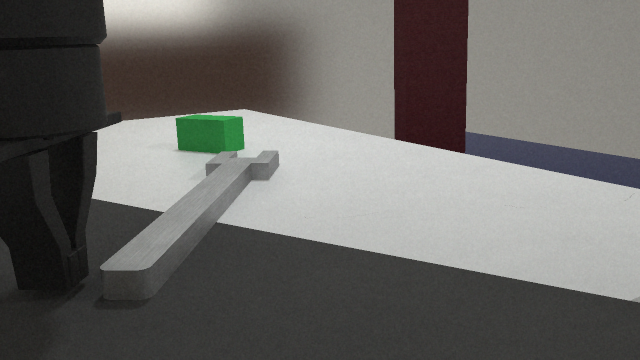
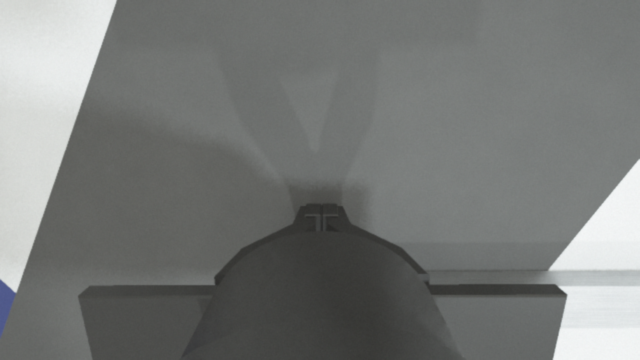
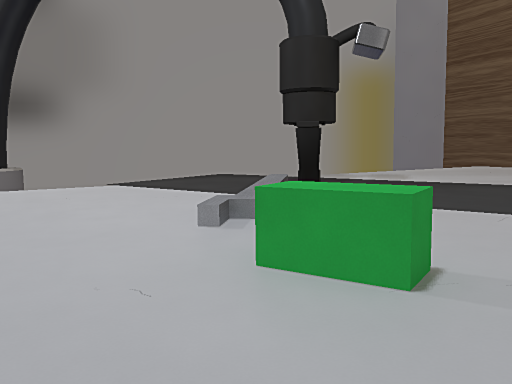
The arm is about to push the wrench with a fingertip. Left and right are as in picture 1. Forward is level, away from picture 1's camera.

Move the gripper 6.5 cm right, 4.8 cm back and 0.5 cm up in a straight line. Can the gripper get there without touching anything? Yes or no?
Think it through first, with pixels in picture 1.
Path of the gripper's tip: (54, 280) to (168, 313)
Height above the table: 0.4 cm to 0.9 cm
After 1.5 cm, a finger hits the wrench at (104, 262).
Answer: No
